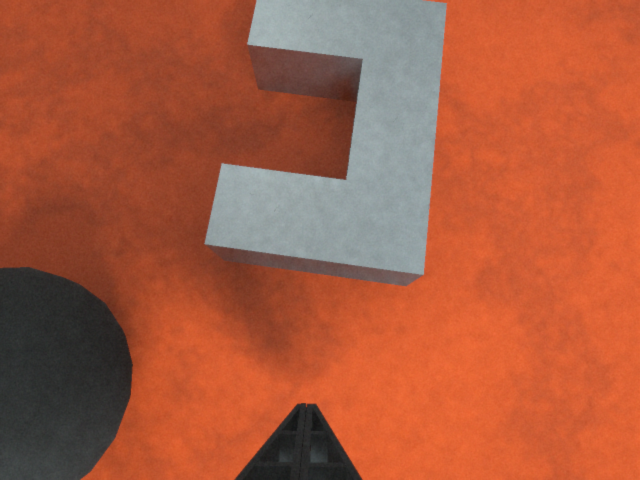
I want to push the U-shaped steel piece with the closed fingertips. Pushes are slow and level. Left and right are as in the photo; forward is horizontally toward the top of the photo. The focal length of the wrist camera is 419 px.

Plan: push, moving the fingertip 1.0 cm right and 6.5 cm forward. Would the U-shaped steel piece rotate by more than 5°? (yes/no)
no

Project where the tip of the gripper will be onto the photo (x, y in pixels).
[336, 224]

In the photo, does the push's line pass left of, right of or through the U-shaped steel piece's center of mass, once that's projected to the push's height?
Through it
